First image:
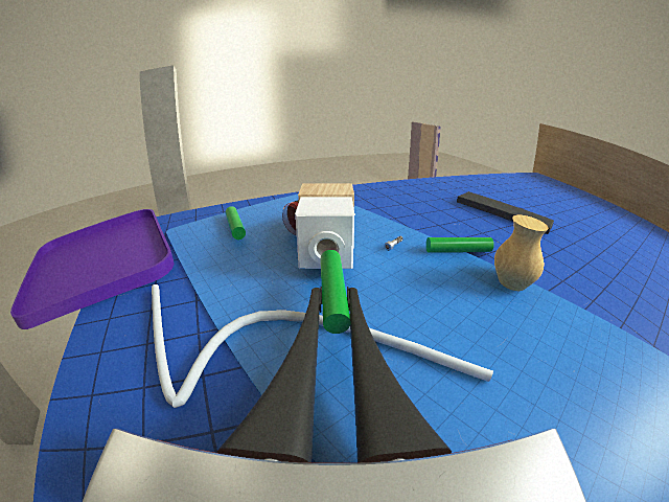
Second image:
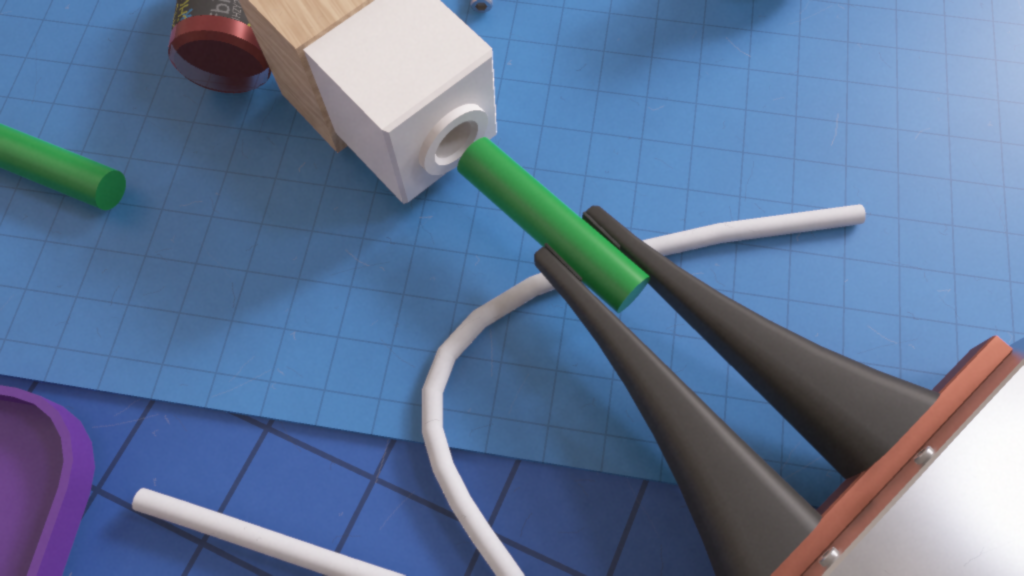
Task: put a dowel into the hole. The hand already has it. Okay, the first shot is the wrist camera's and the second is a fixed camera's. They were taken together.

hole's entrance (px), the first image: [326, 249]
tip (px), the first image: [330, 258]
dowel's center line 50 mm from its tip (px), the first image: [335, 306]
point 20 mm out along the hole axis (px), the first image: [325, 264]
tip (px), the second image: [473, 155]
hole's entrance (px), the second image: [456, 143]
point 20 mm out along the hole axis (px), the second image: [502, 188]
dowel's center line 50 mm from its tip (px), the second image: [597, 264]
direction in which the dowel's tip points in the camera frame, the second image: [-0.71, -0.65, 0.27]
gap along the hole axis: 4 mm
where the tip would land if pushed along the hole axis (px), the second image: [464, 147]
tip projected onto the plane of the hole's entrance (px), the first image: [330, 255]
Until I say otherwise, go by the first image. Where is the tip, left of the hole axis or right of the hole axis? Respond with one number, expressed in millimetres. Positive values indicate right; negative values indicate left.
+3
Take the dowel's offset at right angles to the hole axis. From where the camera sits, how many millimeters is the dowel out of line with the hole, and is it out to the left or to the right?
3 mm, to the right
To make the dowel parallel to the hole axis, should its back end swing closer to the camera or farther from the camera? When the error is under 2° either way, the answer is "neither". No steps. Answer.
neither
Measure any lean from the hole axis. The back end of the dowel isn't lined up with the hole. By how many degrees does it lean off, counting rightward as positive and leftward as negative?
+3.4°
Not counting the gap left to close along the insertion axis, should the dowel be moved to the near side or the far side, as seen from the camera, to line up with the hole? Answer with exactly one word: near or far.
near
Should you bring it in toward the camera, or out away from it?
In toward the camera
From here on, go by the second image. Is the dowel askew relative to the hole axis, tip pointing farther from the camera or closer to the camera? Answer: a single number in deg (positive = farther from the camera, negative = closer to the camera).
-1.1
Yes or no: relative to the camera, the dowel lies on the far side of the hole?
Yes
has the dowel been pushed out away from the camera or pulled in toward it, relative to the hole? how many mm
pushed out away from the camera, 6 mm
